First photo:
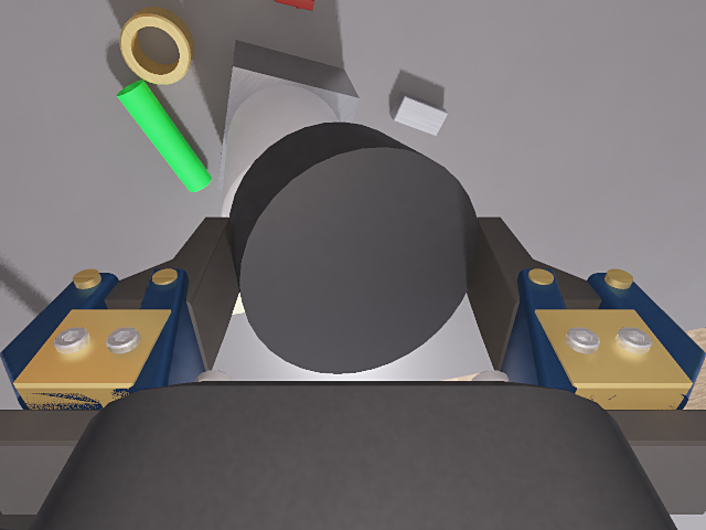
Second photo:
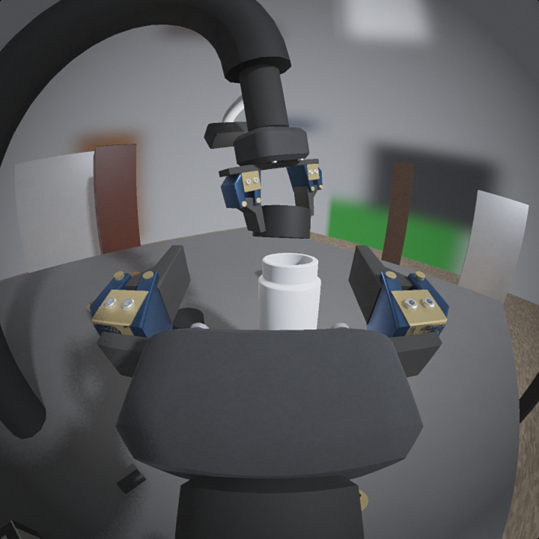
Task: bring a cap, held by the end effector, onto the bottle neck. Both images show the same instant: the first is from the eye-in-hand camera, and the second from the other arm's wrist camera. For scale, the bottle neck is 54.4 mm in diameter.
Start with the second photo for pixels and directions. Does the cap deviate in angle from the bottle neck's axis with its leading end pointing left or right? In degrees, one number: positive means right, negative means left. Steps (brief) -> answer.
Leading end at (281, 237)
20 mm back along its center line: (282, 218)
If it were straight, that would be at (281, 218)
The difference has a component of 0.3 px right
At about 0.97 px/mm, that's 0.3 / 0.97 = 0.3 mm
Its tail end leans asin(0.3 / 20) = 1° that way, so its leading end points left
=> -1

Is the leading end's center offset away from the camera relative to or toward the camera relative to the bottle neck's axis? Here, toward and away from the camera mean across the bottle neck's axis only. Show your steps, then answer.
The second photo: leading end at (281, 237), bottle neck at (290, 258)
The first photo: leading end at (333, 227), bottle neck at (310, 255)
Let g be the gap along the axis, d the offset away from the second photo's camera, and s the offset to the right in the second photo
s ≈ -9.7 mm
In the second photo it looks 22.0 mm out along the axis: 0.97 g + 0.24 d + 0.01 s = 22.0
In the first photo it looks 8.4 mm across the axis (right is positive): 0.76 d + 0.66 s = 8.4
Solving: g = 18.0 mm, d = 19.5 mm
=> away

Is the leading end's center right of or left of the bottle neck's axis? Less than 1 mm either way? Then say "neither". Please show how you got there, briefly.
Leading end at (281, 237), bottle neck at (290, 258)
Gap along the axis ≈ 17.9 mm
Pushed straight on, it lands at (280, 254)
Its miss has a component of 9.6 px left
Scale that way ≈ 0.98 px/mm
Offset = 9.6 / 0.98 = 9.8 mm
=> left

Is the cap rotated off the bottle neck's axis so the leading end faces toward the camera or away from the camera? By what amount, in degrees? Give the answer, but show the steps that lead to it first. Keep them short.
If it were straight, the cap would be seen about 81° from end-on
It's seen about 91° from end-on
Its tail end leans 91 - 81 = 10° away from the camera, so its leading end points toward the camera
=> toward, 10 degrees
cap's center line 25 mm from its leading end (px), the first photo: (362, 265)
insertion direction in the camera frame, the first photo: [-0.20, -0.57, 0.80]
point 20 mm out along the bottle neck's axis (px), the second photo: (291, 238)
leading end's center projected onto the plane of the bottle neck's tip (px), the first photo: (325, 199)
